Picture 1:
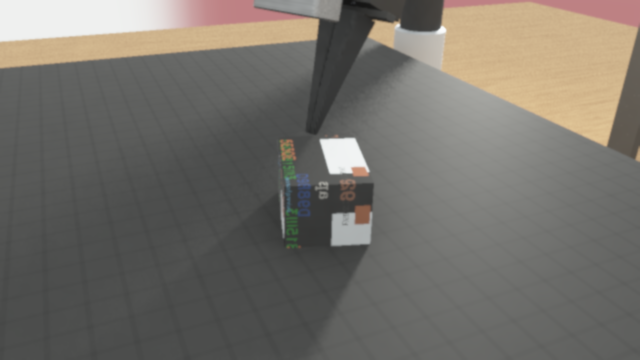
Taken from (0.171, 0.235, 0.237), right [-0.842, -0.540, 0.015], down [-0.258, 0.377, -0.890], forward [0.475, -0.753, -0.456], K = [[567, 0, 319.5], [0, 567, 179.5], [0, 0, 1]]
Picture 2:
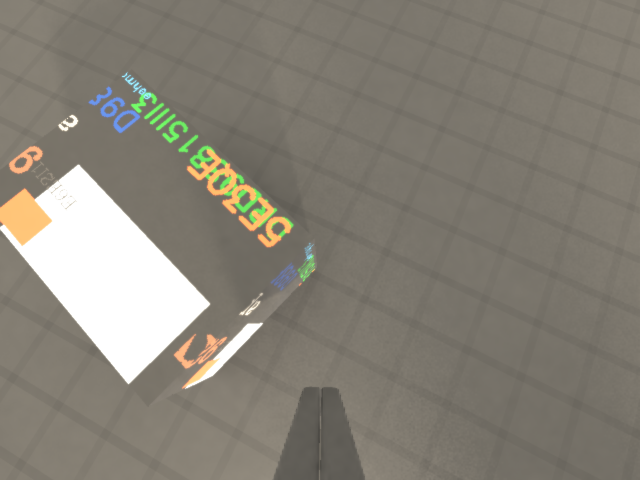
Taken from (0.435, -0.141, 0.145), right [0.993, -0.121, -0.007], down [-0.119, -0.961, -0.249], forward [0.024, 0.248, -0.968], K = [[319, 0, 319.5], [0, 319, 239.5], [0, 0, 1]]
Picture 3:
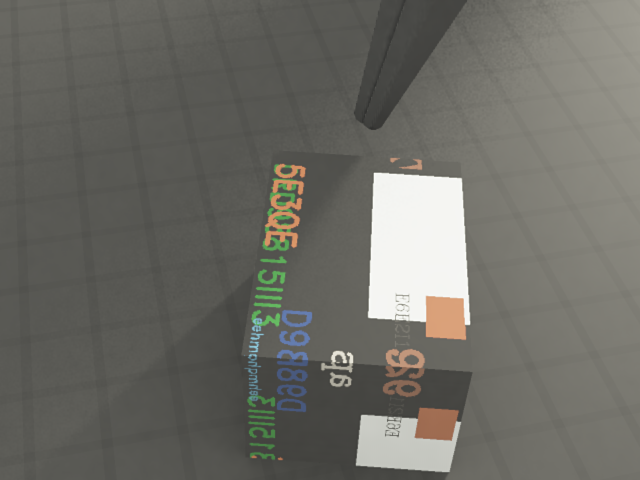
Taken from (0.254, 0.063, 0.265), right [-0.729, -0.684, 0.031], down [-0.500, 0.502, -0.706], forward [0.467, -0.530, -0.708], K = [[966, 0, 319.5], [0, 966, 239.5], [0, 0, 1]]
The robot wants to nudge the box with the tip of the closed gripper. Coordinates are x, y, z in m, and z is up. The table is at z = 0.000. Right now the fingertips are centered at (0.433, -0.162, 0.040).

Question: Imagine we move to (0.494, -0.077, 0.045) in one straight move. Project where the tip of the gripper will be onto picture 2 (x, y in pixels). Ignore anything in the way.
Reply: (462, 117)

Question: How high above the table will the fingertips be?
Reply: 0.045 m

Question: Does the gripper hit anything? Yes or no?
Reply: No

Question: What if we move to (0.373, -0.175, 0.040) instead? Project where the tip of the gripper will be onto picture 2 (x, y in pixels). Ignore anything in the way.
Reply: (119, 469)
